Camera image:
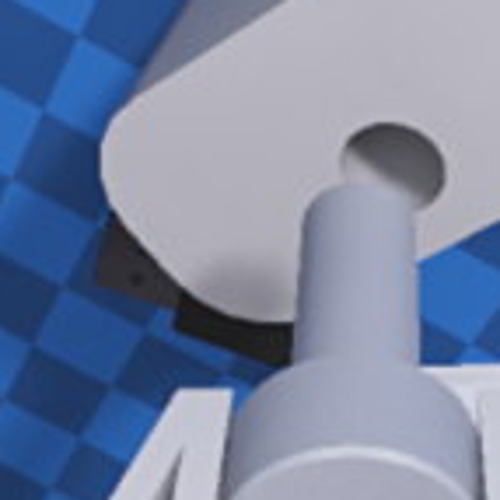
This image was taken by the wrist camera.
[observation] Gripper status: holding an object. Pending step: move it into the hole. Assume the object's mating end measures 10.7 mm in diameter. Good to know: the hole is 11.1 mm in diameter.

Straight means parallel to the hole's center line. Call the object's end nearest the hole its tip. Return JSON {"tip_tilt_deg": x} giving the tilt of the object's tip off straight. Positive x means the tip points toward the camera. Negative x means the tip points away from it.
{"tip_tilt_deg": -3}

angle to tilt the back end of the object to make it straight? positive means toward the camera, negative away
-3°

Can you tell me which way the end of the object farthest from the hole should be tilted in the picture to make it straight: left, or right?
Left

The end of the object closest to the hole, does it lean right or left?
It leans left.

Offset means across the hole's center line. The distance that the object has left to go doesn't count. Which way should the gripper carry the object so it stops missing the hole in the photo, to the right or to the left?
It should carry it to the right.

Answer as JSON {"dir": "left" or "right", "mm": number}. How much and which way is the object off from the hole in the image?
{"dir": "left", "mm": 1.2}

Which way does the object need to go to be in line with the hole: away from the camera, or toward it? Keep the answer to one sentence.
It needs to go away from the camera.
